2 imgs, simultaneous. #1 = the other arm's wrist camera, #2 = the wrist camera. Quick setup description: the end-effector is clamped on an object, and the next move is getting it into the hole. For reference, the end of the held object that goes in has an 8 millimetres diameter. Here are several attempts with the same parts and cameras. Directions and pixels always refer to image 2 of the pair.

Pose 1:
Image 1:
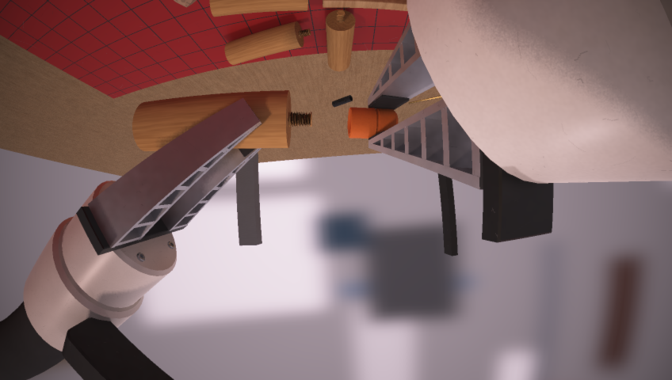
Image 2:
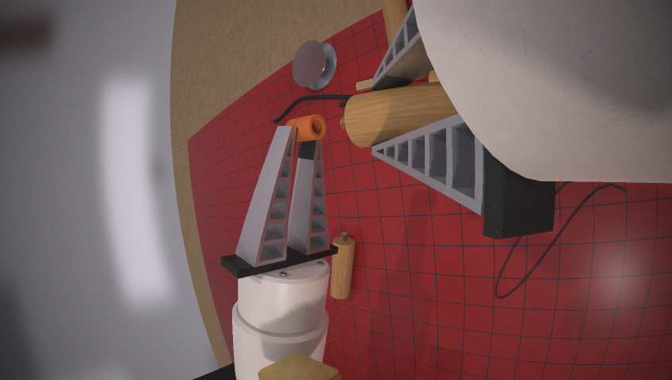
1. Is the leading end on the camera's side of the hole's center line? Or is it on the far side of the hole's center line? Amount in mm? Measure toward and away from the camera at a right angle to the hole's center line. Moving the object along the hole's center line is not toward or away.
Far side, 1.4 mm

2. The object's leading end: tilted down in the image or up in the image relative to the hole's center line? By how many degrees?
0°
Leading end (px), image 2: (344, 123)
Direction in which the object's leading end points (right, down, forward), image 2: [-0.77, -0.03, 0.63]

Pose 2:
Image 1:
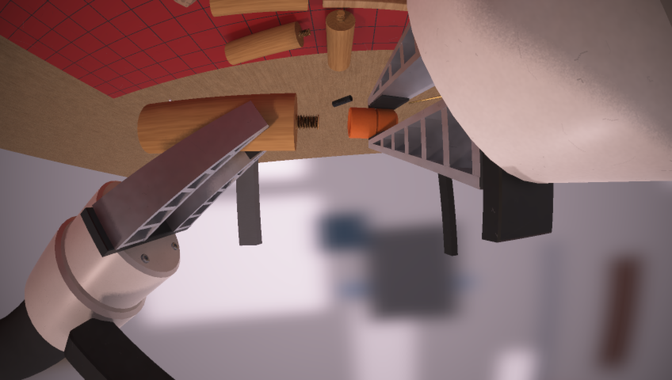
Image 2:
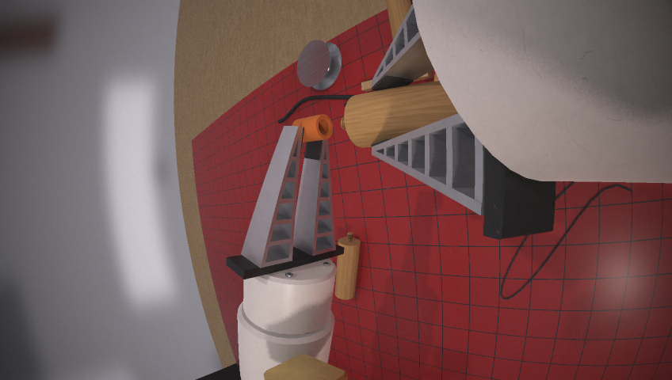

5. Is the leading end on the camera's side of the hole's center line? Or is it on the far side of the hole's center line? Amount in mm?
0.0 mm

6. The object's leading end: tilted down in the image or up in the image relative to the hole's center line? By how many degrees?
0°
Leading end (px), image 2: (344, 123)
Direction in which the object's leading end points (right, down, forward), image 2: [-0.76, -0.03, 0.64]

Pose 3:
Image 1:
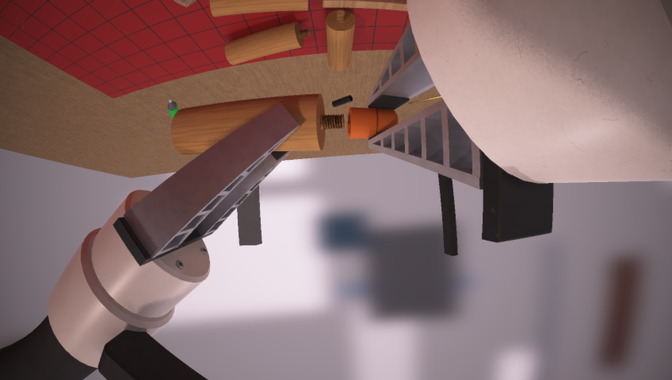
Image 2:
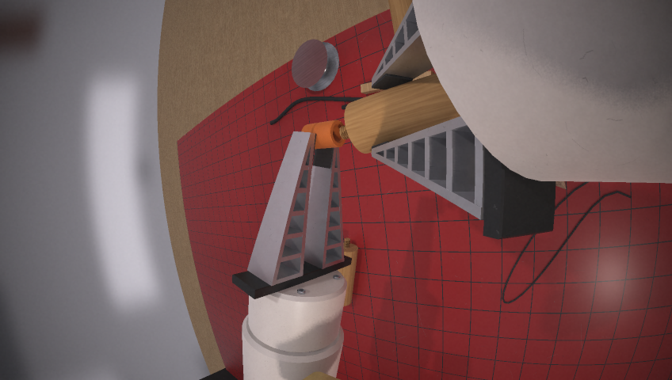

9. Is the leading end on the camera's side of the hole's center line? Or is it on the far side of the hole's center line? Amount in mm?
Far side, 0.5 mm

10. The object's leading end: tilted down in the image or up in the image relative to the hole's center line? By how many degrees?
Down, 10°
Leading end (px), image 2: (343, 133)
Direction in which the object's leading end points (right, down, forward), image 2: [-0.79, 0.15, 0.59]

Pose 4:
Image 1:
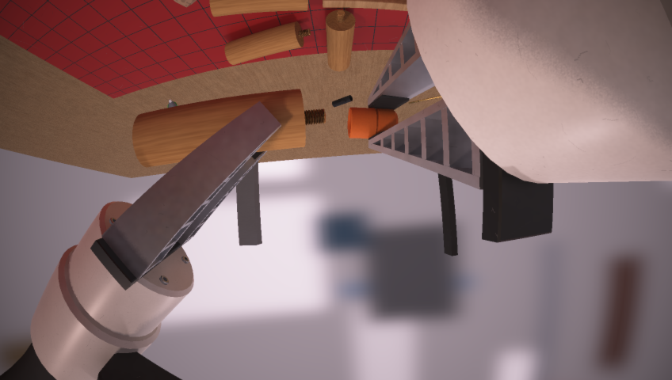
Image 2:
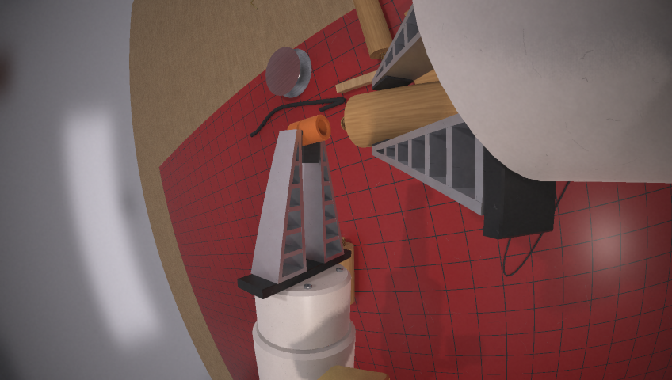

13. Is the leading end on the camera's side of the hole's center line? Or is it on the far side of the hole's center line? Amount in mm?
Far side, 2.9 mm

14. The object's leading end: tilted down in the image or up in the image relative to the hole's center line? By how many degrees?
Up, 5°
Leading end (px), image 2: (344, 123)
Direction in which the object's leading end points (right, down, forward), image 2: [-0.76, -0.03, 0.64]

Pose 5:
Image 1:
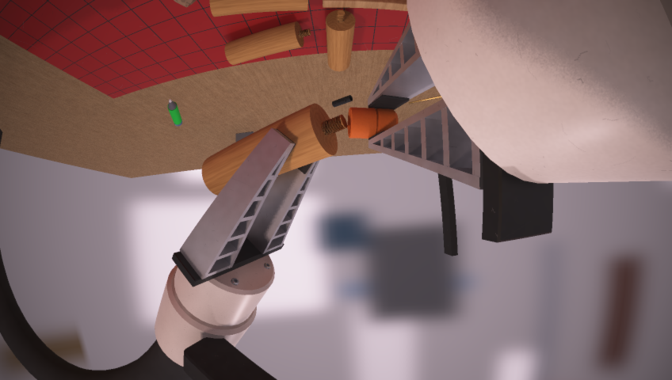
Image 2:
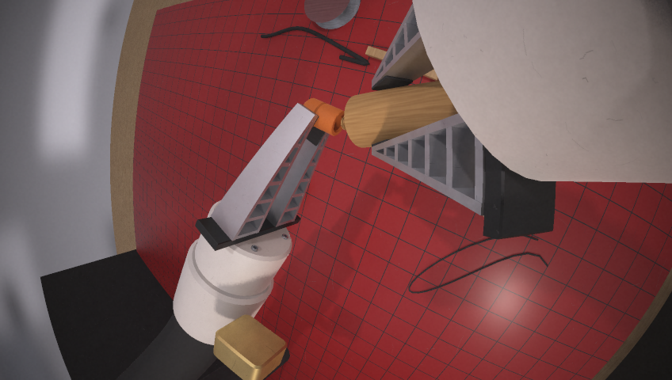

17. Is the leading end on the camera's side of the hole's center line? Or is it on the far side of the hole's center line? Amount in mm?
Far side, 0.9 mm

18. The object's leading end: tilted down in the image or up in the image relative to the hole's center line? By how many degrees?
Down, 26°
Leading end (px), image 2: (344, 123)
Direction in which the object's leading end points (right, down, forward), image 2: [-0.76, -0.03, 0.64]
